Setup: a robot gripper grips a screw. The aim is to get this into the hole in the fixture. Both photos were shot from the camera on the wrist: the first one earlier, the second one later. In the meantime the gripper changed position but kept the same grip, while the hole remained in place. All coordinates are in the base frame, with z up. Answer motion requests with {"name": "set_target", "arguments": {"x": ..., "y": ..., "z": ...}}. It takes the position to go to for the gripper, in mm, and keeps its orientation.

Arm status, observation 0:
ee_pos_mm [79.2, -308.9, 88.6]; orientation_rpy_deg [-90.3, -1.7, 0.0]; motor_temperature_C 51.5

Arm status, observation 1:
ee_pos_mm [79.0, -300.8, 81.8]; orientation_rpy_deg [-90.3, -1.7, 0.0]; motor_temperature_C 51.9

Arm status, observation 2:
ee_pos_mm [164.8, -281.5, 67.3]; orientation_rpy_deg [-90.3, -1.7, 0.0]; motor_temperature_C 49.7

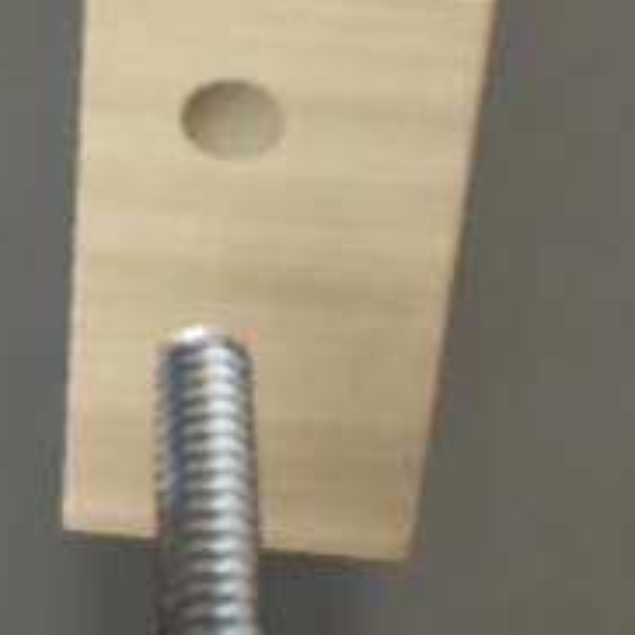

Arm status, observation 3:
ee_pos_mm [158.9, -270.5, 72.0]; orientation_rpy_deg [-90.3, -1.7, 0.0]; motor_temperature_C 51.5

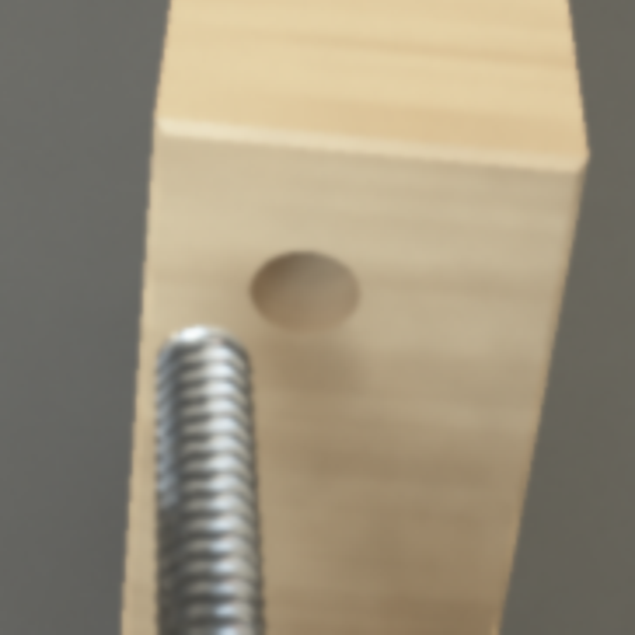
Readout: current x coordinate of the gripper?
158.9
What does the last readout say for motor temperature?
51.5 C
